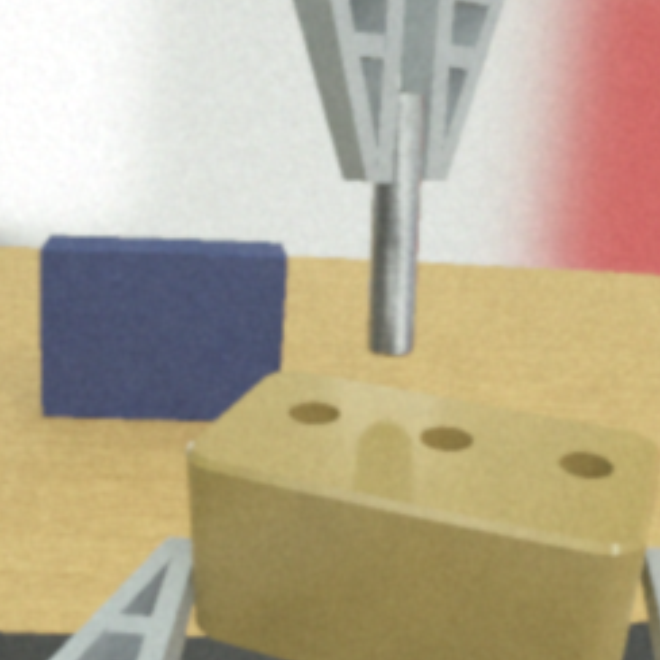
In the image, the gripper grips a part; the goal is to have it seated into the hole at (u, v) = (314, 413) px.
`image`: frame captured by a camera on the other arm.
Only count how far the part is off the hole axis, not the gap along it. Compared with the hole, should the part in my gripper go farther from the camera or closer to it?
It should go closer to the camera.
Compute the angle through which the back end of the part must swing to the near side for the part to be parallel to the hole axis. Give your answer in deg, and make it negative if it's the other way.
+9.5
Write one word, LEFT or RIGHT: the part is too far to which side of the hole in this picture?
RIGHT
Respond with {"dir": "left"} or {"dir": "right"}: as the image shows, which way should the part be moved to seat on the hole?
{"dir": "left"}
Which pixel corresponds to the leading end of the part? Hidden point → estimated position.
(390, 352)
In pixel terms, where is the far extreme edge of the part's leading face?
(389, 347)
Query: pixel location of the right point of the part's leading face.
(410, 352)
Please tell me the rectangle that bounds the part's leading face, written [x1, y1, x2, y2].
[370, 347, 410, 356]
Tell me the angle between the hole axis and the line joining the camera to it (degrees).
64.1
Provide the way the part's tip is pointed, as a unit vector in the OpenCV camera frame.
[-0.03, 0.97, 0.23]
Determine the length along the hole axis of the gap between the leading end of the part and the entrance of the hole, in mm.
6
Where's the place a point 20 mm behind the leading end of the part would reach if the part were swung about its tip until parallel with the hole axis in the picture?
(396, 226)
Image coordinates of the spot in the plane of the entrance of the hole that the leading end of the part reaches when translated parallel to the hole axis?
(388, 387)
